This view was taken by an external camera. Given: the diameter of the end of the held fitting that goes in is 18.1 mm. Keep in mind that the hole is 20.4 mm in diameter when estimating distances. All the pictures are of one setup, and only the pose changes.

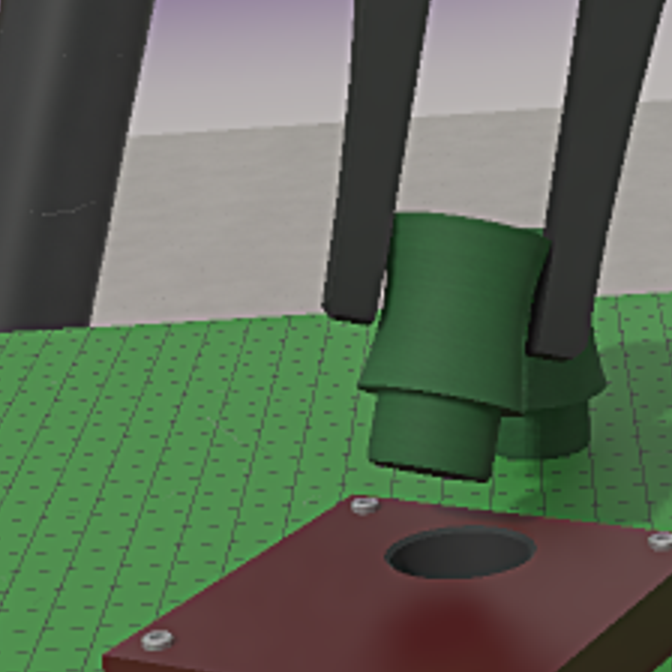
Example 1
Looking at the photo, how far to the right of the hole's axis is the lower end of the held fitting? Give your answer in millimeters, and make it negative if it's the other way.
-3.7
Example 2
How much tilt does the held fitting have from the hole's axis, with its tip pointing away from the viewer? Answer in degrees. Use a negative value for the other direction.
-22
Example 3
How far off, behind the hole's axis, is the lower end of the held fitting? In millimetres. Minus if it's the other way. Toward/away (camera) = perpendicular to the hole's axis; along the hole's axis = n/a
0.8
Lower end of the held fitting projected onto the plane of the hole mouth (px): (434, 551)

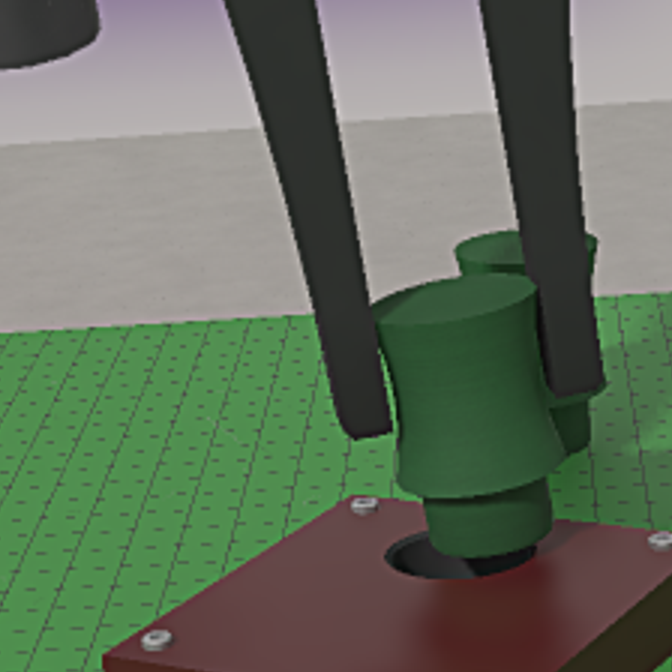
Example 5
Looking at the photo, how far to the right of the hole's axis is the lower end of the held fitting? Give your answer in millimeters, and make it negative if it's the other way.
4.8
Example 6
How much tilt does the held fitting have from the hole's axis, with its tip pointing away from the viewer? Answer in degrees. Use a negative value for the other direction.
-1
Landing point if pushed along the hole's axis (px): (494, 549)

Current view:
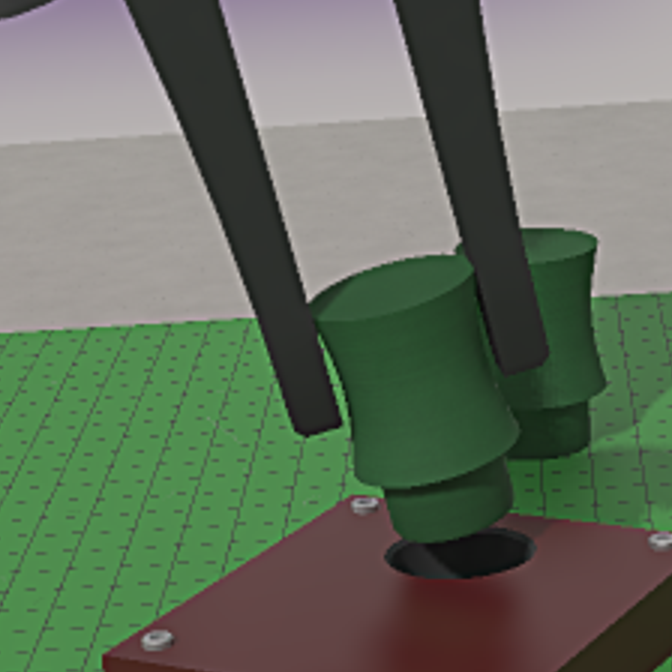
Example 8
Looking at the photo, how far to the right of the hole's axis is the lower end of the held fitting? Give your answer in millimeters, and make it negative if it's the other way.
-0.3
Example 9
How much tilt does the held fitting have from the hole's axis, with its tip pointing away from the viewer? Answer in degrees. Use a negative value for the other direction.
2
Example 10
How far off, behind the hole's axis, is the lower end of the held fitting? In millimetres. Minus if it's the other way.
0.4
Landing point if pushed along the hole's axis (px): (457, 551)
